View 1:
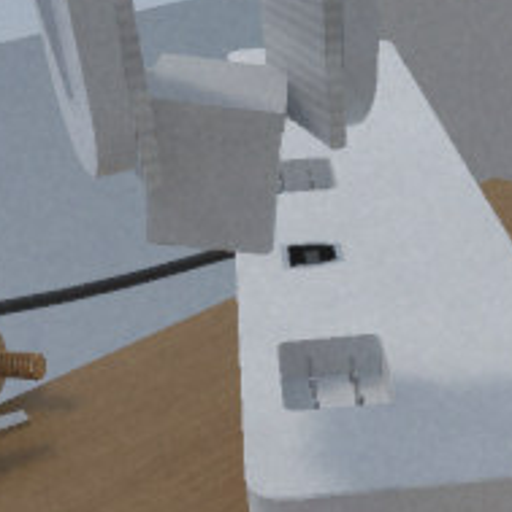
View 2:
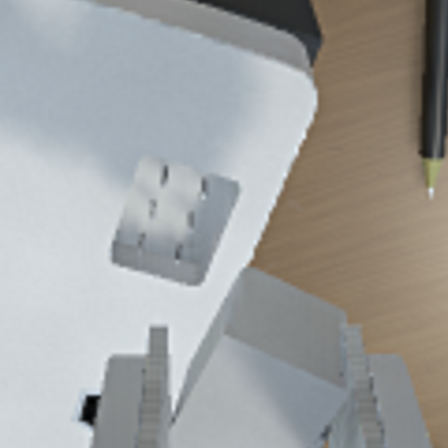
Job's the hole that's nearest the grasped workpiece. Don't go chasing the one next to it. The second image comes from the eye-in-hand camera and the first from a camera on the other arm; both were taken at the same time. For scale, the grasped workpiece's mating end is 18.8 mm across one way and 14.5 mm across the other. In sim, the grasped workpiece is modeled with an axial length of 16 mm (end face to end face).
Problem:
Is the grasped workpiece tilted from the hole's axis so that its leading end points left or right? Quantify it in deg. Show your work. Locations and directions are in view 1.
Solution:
Leading end at (215, 221)
10 mm back along its center line: (217, 135)
If it were straight, that would be at (203, 135)
The difference has a component of 14.4 px right
At about 8.78 px/mm, that's 14.4 / 8.78 = 1.6 mm
Its back end leans asin(1.6 / 10) = 9° that way, so its leading end points left
Final answer: Left, 9°

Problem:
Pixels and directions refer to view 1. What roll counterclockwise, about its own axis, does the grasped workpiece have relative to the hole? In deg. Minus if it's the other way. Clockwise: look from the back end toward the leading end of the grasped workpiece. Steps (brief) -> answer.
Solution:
Across its leading end, its midline runs from (154, 214) to (275, 227)
Matched to the hole, that would run from (153, 216) to (275, 225)
So it's rolled about 4° clockwise
Final answer: -4

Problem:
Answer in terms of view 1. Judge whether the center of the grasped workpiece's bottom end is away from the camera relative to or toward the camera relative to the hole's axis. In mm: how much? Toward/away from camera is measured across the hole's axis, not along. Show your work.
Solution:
View 1: leading end at (215, 221), hole at (334, 370)
View 2: leading end at (265, 342), hole at (172, 223)
Let g be the gap along the axis, d the offset away from view 1's camera, and s the offset to the right in view 1
s ≈ -13.3 mm
In view 1 it looks 18.7 mm out along the axis: 0.87 g + 0.49 d + 0.03 s = 18.7
In view 2 it looks 13.5 mm out along the axis: 0.52 g + 0.83 d - 0.19 s = 13.5
Solving: g = 22.4 mm, d = -0.8 mm
Final answer: Toward, 0.8 mm

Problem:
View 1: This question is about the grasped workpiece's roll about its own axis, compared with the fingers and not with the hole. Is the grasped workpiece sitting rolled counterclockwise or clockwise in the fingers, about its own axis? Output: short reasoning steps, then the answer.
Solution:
Across its leading end, its midline runs from (154, 214) to (275, 227)
Square in the fingers, that would run from (156, 223) to (270, 218)
So it's rolled about 23° clockwise
Final answer: Clockwise
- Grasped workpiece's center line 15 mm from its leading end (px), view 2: (249, 421)
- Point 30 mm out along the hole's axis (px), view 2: (159, 359)
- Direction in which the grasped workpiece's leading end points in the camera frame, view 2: [0.17, -0.59, 0.79]
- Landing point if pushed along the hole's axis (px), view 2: (260, 246)
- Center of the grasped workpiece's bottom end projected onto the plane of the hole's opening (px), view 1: (237, 381)
